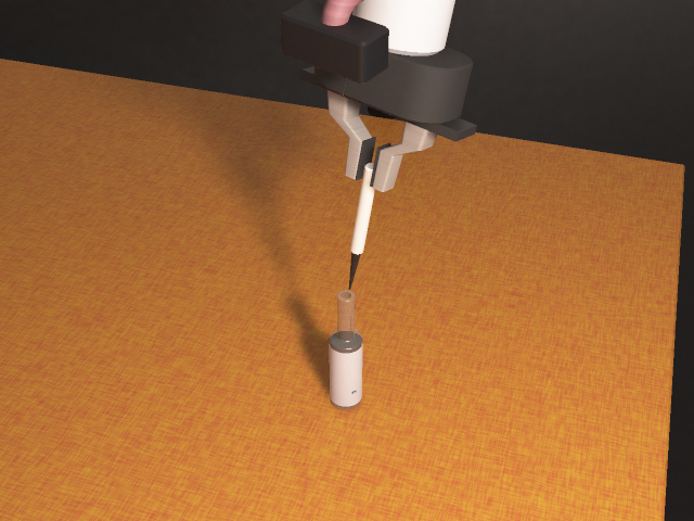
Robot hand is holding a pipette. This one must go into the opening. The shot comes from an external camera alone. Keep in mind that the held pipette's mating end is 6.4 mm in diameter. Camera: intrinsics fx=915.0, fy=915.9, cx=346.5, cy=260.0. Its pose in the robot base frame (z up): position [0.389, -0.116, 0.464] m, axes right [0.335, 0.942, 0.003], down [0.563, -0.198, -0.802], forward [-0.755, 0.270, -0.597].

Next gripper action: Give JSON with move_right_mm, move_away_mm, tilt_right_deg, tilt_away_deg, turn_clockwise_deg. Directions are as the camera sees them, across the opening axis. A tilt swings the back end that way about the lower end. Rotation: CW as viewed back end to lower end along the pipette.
{"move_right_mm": -2.4, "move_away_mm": -2.6, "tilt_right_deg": -7, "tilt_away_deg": 5, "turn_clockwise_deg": 0}
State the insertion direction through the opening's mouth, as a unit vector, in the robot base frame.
[0.00, 0.00, -1.00]
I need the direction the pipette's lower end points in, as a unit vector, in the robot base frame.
[-0.12, -0.09, -0.99]
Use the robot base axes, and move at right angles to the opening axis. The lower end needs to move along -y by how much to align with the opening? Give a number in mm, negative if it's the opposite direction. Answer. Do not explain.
3
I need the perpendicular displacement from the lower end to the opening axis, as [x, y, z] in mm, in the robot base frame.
[1.7, -3.1, 0.0]
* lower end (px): (349, 289)
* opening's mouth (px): (346, 295)
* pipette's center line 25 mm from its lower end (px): (354, 261)
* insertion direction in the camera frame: [0.00, 0.80, 0.60]
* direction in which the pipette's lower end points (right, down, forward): [-0.13, 0.74, 0.66]
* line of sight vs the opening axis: 51°
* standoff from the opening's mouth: 3 mm
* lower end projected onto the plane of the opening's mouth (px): (349, 292)
